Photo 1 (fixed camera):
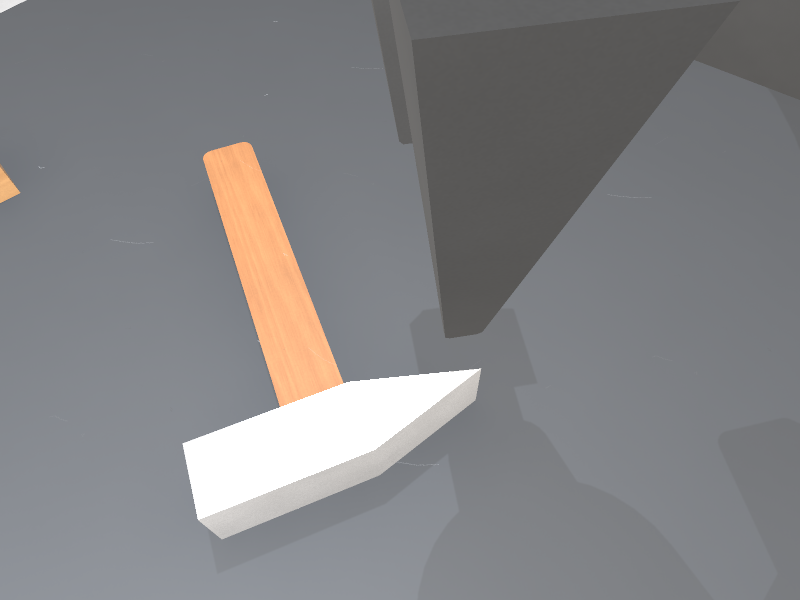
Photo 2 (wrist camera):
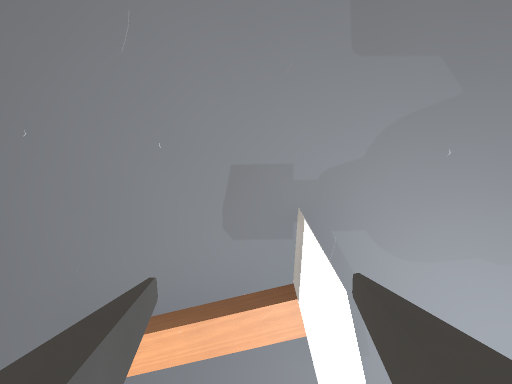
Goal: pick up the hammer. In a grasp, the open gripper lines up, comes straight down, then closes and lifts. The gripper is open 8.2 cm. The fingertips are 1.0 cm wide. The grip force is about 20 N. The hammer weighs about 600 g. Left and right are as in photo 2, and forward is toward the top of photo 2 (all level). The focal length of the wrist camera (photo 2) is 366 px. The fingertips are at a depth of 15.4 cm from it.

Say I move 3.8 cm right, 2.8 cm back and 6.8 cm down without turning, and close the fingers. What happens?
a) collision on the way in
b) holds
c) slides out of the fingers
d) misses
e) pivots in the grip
b

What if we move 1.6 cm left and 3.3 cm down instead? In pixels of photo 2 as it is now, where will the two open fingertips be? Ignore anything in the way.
(143, 258) and (304, 254)

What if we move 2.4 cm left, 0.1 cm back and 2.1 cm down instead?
(118, 270) and (290, 266)
